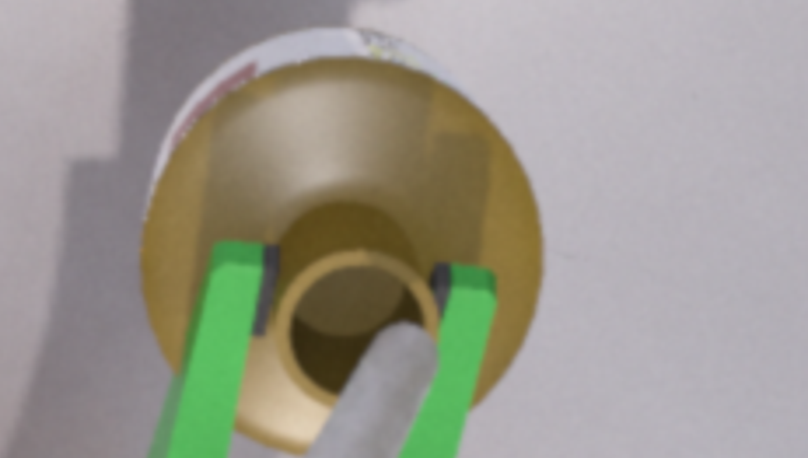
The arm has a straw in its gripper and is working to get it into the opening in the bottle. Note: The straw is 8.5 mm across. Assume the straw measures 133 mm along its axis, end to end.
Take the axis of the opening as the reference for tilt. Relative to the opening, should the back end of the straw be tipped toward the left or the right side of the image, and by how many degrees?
Toward the right side, 13 degrees
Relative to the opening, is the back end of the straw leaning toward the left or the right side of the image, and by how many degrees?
Toward the left side, 13 degrees
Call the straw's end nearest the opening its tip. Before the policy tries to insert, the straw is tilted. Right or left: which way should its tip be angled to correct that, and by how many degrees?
Left, 13 degrees
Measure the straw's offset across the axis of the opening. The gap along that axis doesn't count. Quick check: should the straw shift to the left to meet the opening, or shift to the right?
It should shift to the left.
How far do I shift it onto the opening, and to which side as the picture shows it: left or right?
4.7 mm to the left
